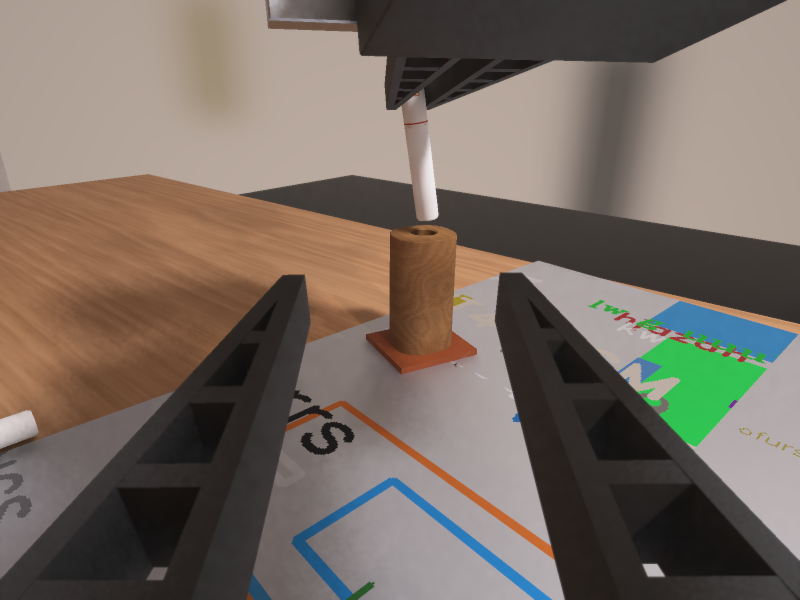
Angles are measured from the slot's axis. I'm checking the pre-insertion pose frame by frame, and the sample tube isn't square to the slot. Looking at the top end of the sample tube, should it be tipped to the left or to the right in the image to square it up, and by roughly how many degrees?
To the right, about 8.6°

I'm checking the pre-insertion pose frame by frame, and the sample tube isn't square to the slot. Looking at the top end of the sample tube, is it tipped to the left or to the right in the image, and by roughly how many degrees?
To the left, about 8.6°

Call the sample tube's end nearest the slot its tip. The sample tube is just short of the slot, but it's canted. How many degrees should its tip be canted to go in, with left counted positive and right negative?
+8.6°

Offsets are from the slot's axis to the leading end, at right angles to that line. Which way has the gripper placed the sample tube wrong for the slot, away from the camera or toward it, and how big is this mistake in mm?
Toward the camera, 4 mm.

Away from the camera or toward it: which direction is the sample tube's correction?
Away from the camera.

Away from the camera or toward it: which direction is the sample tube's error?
Toward the camera.

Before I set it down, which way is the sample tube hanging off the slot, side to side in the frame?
Right

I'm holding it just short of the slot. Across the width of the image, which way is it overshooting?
To the right.
